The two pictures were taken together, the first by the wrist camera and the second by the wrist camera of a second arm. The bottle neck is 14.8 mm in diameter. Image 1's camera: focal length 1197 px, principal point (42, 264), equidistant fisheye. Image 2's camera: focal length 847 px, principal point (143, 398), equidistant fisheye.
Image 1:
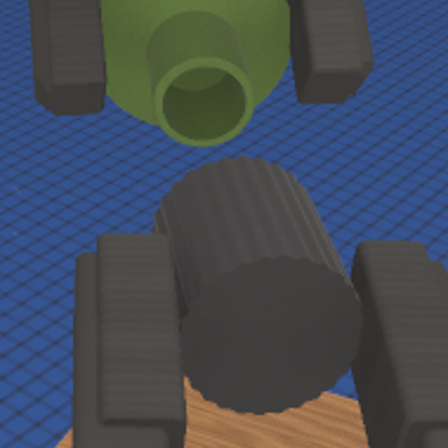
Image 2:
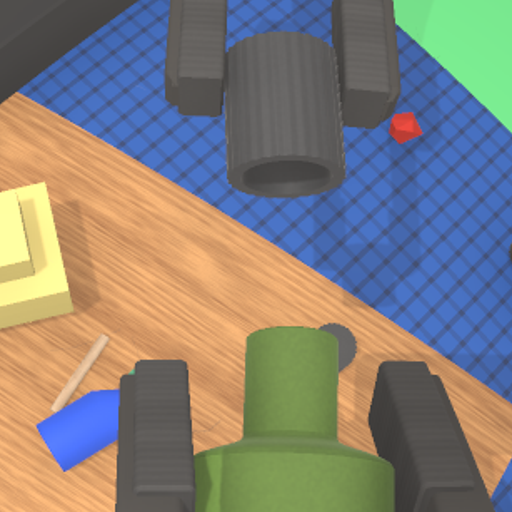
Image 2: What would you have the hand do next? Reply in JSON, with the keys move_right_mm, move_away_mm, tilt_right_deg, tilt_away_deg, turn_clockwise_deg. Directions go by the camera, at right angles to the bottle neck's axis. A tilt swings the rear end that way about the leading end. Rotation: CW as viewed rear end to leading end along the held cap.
{"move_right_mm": 1.0, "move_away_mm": -1.4, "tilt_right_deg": 2, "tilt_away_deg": 6, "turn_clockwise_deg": 0}
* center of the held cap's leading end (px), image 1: (233, 231)
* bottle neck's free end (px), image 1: (204, 104)
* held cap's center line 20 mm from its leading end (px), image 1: (265, 320)
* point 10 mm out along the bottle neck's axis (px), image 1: (211, 139)
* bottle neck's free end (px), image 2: (292, 339)
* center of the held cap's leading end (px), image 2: (286, 178)
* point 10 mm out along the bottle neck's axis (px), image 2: (292, 280)
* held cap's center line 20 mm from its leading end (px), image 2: (280, 76)
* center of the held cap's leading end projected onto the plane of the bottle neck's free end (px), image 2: (285, 341)
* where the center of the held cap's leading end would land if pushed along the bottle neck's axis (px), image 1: (209, 113)
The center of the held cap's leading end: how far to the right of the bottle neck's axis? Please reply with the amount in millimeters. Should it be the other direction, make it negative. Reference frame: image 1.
0.5
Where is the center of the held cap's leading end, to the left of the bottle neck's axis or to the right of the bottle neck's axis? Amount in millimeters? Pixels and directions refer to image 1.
right, 0.5 mm
